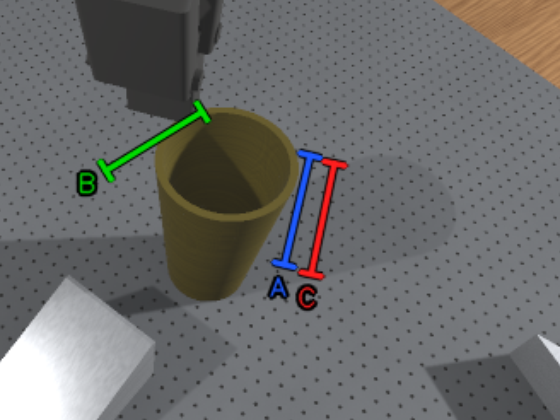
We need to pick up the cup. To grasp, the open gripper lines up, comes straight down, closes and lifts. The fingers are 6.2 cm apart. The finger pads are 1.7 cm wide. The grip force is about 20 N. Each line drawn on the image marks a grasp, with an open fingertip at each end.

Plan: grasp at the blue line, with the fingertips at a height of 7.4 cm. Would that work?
No
